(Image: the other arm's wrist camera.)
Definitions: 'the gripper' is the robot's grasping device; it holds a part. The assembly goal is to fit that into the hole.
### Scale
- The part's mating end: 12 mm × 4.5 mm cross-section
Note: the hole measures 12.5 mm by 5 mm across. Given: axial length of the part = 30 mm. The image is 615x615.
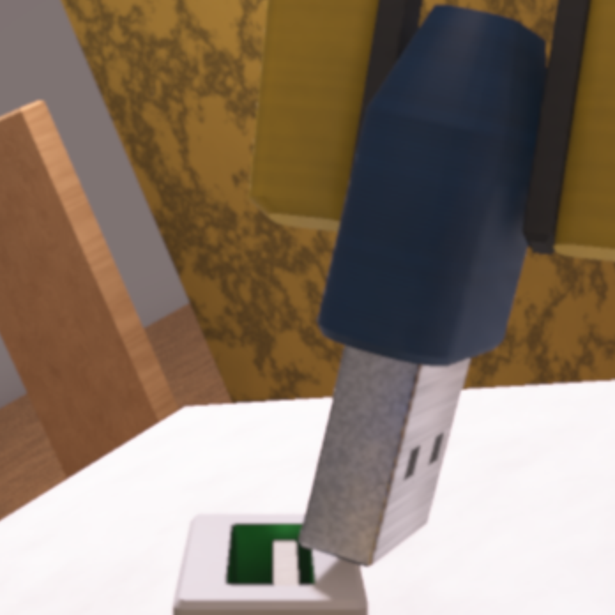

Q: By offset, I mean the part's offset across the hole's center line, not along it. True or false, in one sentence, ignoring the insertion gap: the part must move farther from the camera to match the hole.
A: False, it must not move farther from the camera.
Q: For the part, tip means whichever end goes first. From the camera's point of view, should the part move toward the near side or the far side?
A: Toward the near side.
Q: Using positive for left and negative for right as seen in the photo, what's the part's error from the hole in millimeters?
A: -5.6 mm
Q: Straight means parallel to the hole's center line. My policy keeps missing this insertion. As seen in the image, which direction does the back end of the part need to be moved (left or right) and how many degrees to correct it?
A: Left, 13 degrees
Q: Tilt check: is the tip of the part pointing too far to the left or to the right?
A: left
